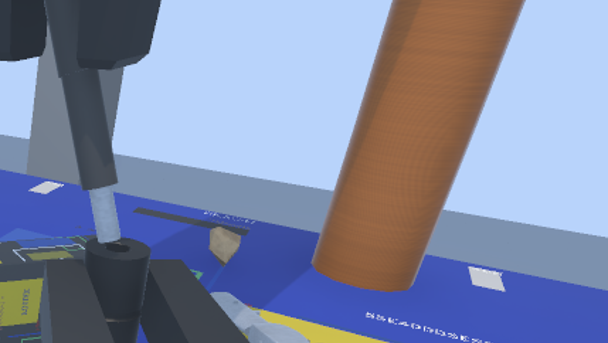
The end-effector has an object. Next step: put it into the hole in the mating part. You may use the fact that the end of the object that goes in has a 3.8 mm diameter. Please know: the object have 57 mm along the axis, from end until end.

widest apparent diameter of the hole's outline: 25 px
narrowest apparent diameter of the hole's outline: 9 px
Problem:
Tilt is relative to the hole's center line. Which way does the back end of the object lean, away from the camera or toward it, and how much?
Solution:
Away from the camera, 9.7 degrees.
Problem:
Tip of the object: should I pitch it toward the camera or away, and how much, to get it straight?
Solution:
Away, 9.7°
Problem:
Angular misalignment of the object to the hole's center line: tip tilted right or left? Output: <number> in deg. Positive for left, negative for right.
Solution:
-16.7
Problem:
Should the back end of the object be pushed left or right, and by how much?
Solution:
Right, 16.7°
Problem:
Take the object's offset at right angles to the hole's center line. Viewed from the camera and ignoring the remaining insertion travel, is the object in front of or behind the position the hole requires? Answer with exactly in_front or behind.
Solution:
in_front
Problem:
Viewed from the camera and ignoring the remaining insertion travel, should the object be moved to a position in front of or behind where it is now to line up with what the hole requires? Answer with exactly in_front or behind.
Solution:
behind
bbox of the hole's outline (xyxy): [105, 243, 130, 252]
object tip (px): (109, 240)
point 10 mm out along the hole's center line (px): (125, 192)
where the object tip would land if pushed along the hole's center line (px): (107, 255)
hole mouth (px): (117, 247)
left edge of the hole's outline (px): (105, 246)
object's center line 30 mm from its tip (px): (76, 57)
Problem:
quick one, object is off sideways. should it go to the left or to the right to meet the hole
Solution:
to the right
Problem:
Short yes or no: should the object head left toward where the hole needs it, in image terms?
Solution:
No
